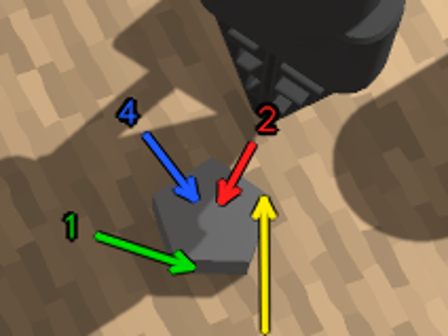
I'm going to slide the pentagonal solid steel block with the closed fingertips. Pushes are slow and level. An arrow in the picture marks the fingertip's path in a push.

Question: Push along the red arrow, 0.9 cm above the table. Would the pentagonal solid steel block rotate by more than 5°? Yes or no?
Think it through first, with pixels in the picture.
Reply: The push goes from (252, 144) to (221, 201).
In the picture, it goes mostly down.
The center of mass is at (211, 220).
The push's line passes through the center of mass.
Pushing down, through the center of mass, slides it with almost no turn.
Answer: No
